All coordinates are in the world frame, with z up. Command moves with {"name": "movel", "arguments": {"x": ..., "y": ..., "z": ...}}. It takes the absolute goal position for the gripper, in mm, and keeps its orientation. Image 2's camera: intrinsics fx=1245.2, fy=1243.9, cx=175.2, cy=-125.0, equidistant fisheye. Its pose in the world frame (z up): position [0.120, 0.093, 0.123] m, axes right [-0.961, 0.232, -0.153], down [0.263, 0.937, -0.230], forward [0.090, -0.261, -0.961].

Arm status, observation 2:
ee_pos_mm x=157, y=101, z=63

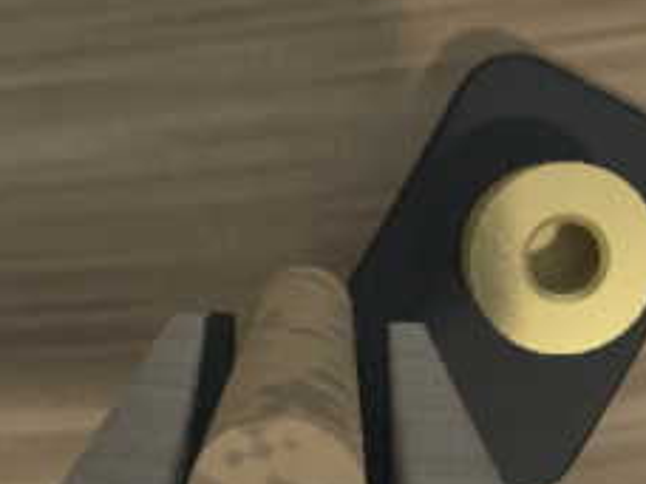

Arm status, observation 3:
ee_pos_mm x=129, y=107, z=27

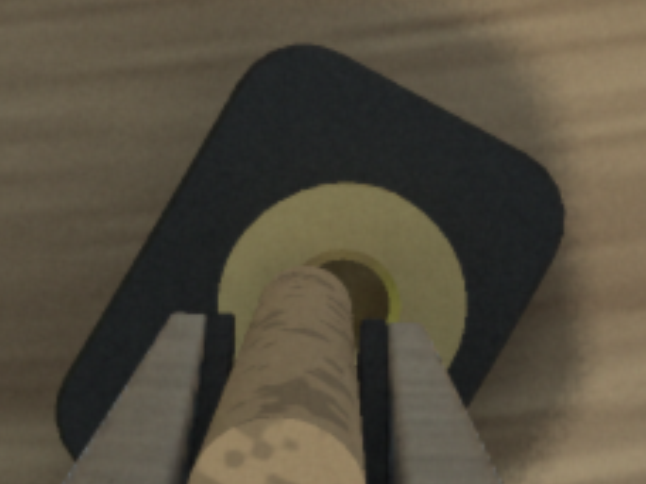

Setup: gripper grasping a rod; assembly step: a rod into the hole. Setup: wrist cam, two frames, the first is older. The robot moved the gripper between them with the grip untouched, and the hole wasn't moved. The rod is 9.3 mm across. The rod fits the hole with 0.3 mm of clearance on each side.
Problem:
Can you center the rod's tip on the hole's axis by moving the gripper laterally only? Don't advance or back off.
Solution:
{"name": "movel", "arguments": {"x": 126, "y": 108, "z": 27}}

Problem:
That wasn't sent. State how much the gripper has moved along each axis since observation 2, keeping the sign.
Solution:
x=-28, y=6, z=-36

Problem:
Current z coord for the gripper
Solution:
27 mm
